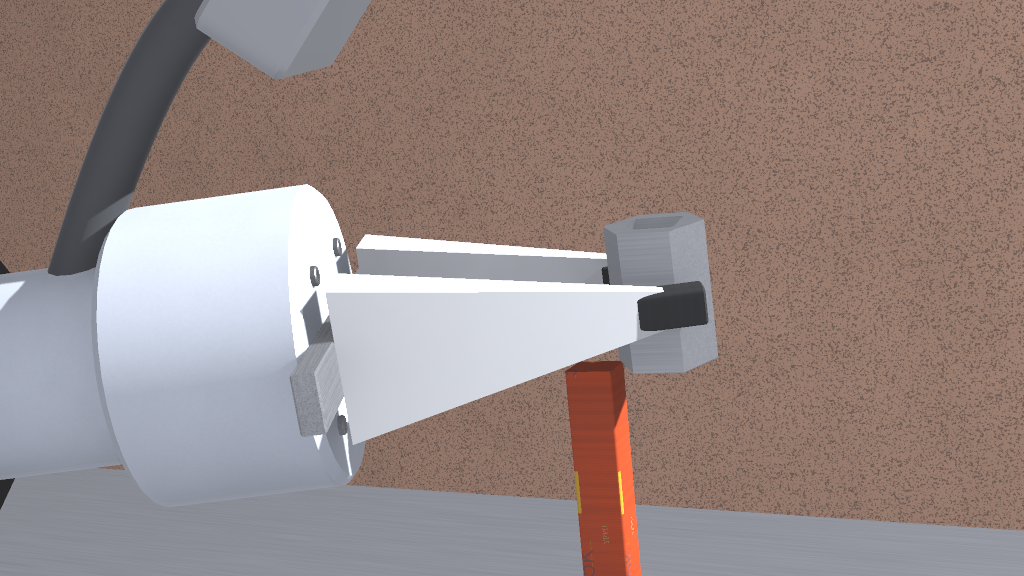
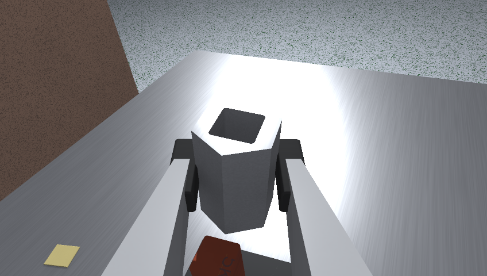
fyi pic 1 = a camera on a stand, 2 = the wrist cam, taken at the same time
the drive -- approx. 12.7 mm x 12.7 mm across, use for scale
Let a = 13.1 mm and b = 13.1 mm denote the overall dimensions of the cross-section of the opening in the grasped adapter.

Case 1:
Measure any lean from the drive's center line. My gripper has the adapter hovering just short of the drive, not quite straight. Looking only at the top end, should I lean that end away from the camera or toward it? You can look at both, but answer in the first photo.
Away from the camera.
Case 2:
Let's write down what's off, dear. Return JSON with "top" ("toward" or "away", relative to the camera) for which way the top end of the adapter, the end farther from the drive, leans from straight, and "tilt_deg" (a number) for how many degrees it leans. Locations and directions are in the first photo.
{"top": "toward", "tilt_deg": 6.1}
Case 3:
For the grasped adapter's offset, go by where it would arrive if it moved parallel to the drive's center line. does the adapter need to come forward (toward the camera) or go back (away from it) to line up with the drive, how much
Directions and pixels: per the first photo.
back, 6.1 mm
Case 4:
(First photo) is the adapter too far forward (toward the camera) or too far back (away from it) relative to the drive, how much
too far forward, 6.1 mm
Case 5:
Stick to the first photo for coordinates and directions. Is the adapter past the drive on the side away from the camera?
No
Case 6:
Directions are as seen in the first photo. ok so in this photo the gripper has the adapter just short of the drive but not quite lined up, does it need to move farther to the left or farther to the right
farther to the left
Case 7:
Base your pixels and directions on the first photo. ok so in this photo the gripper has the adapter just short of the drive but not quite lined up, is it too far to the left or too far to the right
too far to the right
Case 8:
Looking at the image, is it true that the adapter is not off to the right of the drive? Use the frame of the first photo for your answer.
No
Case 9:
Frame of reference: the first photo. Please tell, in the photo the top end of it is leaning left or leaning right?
left
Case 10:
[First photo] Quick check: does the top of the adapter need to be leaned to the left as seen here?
No.
